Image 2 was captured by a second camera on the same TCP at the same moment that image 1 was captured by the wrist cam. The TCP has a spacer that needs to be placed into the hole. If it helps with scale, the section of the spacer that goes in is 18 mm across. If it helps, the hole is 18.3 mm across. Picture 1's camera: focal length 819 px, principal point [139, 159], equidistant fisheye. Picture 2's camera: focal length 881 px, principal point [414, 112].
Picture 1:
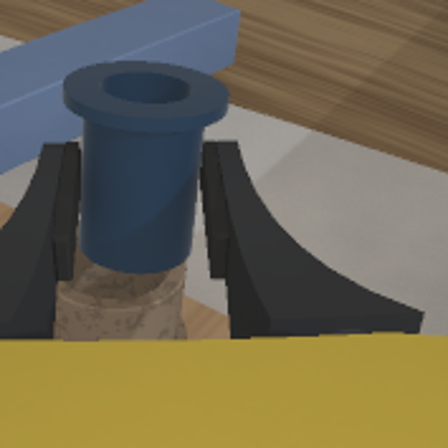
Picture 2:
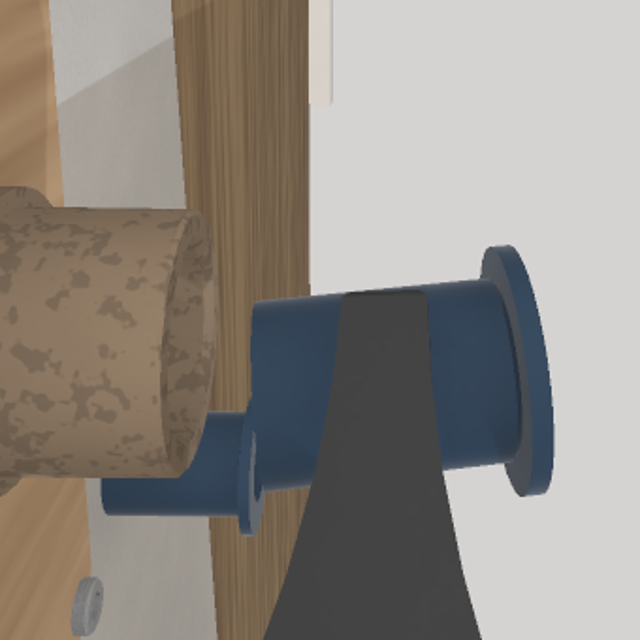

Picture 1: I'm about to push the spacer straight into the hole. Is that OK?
Not yet. Swing the spacer's rear end 7 deg towards the camera, pivoting on its leading end. Shift the spacer 3.7 mm left and 3.9 mm away from the camera. Then slide it straight in.
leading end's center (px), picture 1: [135, 243]
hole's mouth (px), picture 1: [111, 259]
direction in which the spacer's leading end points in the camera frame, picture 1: [-0.06, 0.91, 0.42]
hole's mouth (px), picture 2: [193, 339]
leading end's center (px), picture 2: [261, 393]
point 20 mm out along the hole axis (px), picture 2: [396, 341]
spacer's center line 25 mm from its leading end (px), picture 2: [509, 366]
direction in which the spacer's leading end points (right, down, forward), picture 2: [-0.99, 0.08, -0.10]
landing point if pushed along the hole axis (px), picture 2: [192, 393]
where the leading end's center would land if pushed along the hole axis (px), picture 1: [132, 275]

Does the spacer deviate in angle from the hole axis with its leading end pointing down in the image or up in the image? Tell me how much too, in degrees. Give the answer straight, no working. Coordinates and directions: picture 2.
down, 7 deg

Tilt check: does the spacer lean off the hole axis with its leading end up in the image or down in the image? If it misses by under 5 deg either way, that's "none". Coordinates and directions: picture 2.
down
